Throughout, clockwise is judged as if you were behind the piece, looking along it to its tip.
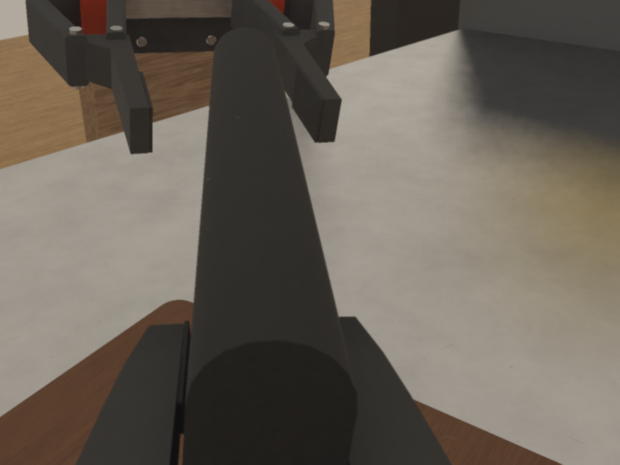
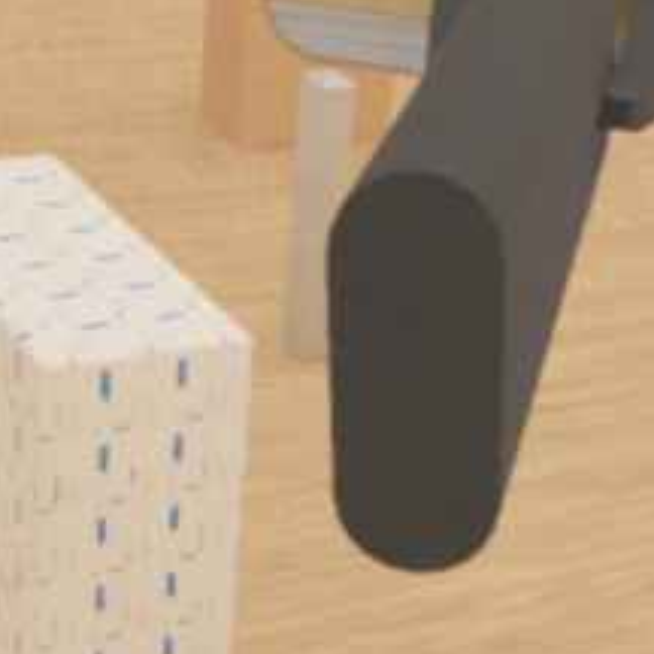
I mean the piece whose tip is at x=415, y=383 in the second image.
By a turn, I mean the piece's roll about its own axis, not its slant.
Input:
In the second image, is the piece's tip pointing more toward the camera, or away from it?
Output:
toward

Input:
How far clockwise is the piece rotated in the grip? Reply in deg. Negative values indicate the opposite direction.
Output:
7
